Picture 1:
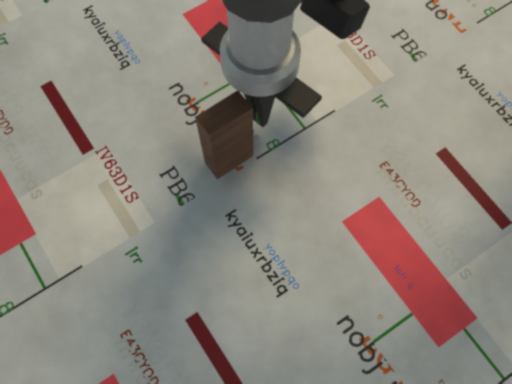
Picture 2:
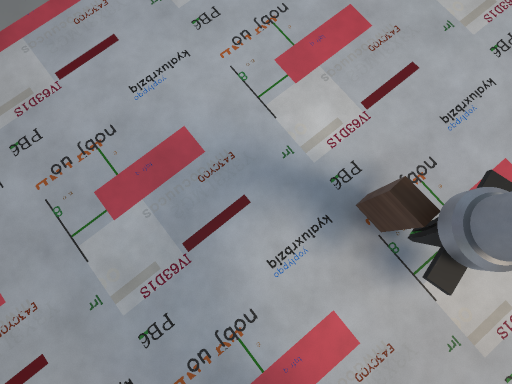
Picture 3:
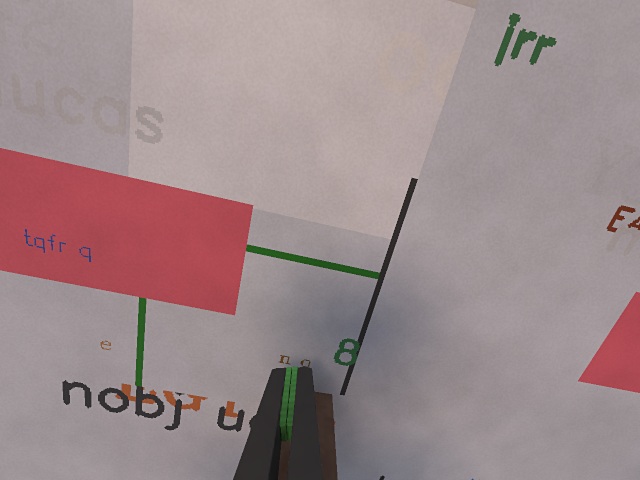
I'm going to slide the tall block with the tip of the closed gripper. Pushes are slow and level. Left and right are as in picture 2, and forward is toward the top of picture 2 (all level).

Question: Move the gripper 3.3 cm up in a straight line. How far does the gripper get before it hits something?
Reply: All the way
